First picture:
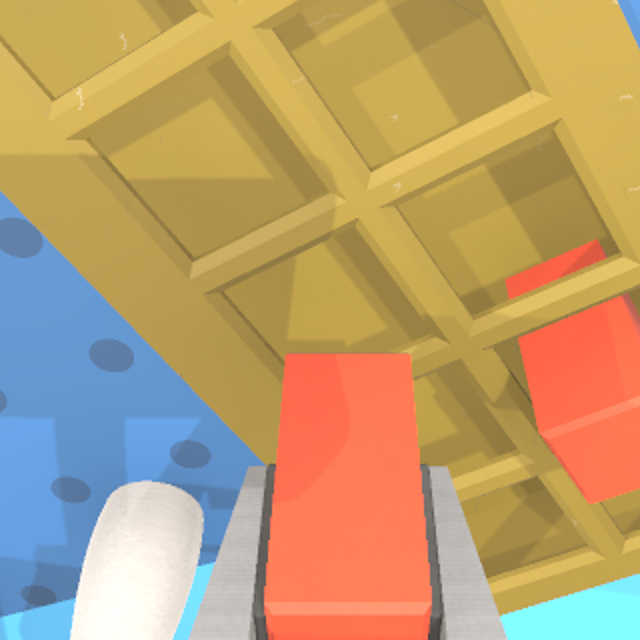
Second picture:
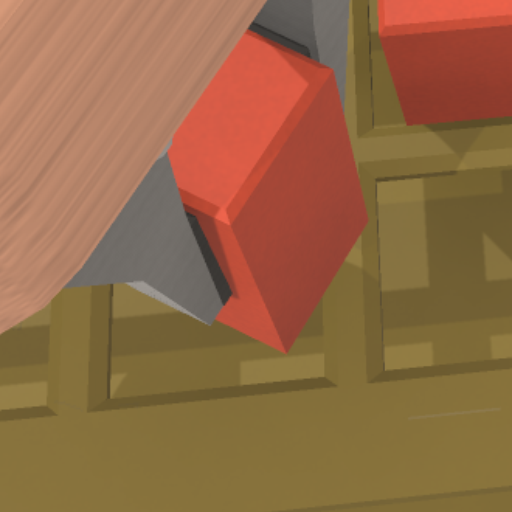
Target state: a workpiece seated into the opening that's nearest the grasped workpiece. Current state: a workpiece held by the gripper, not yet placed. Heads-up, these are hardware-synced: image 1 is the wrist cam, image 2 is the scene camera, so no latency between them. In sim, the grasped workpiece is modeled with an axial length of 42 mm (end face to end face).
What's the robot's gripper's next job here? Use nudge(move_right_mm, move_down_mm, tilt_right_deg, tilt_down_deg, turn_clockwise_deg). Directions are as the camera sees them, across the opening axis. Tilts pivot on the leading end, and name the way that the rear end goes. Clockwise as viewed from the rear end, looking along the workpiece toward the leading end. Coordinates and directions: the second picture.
nudge(-8.2, 0.3, -4, 0, -32)
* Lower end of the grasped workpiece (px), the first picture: (348, 390)
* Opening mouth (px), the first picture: (328, 320)
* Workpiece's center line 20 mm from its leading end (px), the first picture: (348, 496)
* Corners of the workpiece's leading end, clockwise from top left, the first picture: (292, 353), (403, 353), (399, 425), (296, 425)
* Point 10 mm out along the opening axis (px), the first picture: (325, 360)
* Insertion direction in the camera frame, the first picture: [0.03, -0.50, 0.87]
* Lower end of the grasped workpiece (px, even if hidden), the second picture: (259, 255)
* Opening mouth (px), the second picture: (213, 284)
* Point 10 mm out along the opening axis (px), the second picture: (193, 255)
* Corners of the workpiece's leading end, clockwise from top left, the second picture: (234, 167), (359, 226), (285, 346), (156, 284)
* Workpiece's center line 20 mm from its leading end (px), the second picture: (232, 189)
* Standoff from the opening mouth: 9.5 mm
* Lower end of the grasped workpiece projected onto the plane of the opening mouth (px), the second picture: (275, 282)
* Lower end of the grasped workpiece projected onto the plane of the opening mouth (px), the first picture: (349, 351)
